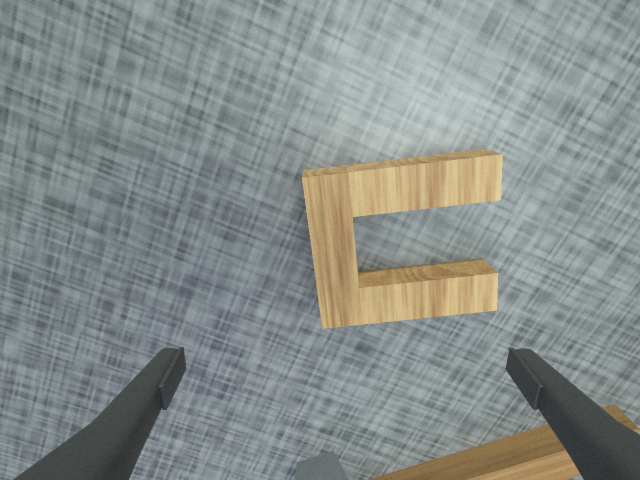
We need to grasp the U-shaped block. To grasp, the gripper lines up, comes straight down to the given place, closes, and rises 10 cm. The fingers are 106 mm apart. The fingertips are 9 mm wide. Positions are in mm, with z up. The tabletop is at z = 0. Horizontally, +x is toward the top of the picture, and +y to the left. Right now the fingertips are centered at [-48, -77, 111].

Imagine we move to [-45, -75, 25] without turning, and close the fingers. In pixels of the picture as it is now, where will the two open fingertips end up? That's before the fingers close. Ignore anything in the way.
[231, 253] and [431, 253]

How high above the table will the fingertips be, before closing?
25 mm

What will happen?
The fingers miss it, and close on air.

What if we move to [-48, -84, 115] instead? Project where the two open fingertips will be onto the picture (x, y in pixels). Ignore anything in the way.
[201, 365] and [532, 365]

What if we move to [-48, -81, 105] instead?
[202, 345] and [509, 346]

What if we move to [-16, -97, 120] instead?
[232, 284] and [606, 285]

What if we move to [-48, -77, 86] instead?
[205, 317] and [478, 318]
